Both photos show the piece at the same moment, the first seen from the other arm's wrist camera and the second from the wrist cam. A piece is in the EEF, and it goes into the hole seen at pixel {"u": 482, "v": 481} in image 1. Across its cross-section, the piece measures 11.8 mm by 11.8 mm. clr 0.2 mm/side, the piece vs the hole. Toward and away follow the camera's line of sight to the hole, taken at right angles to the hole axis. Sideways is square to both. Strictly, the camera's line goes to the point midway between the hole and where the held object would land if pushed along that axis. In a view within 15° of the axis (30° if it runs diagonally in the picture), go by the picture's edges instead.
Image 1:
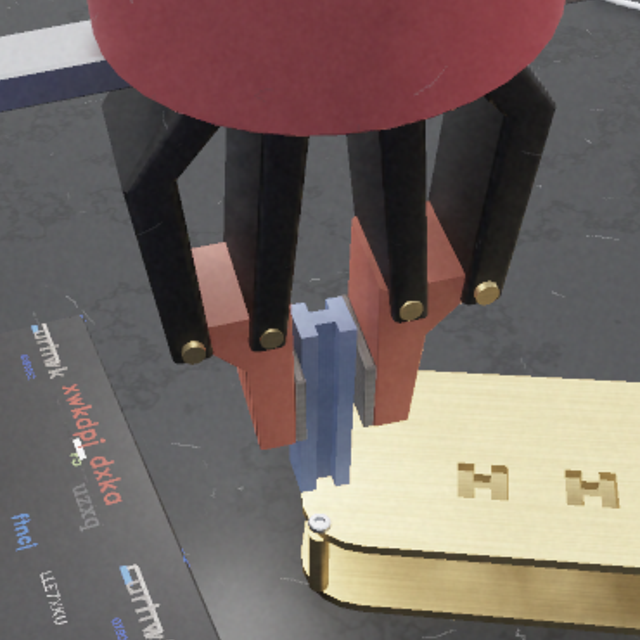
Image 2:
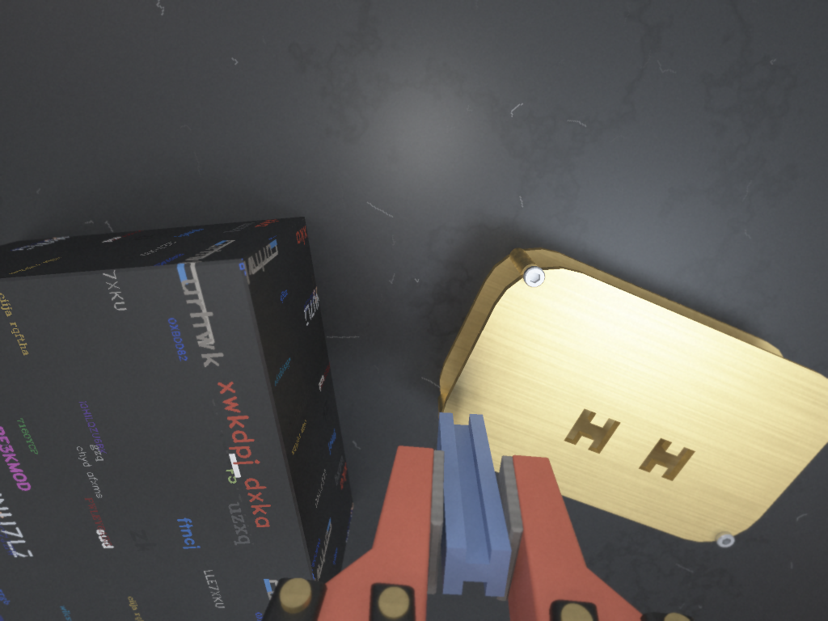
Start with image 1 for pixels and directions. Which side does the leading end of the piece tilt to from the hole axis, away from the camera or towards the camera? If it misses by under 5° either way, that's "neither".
neither
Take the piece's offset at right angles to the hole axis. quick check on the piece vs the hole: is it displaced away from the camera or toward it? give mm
toward the camera, 11 mm
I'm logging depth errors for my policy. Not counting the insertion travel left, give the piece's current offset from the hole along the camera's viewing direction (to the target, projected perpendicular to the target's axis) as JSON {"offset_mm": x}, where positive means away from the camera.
{"offset_mm": -11}
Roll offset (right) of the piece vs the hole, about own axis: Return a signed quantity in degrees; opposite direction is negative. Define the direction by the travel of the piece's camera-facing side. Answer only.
20
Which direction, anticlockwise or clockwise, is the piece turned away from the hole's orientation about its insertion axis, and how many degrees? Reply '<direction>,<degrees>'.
anticlockwise,20
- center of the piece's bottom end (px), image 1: (319, 471)
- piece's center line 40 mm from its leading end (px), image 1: (321, 335)
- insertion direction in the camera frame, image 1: [0.06, 0.66, 0.75]
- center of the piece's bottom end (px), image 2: (459, 431)
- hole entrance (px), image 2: (592, 431)
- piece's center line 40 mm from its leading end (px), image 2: (473, 552)
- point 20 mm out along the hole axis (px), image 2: (618, 477)
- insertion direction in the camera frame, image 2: [0.02, -0.36, 0.93]
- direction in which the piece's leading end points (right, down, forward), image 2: [0.02, -0.36, 0.93]
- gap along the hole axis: 9 mm
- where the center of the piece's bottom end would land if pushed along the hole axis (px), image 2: (457, 413)
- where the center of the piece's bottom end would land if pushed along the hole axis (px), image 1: (318, 498)
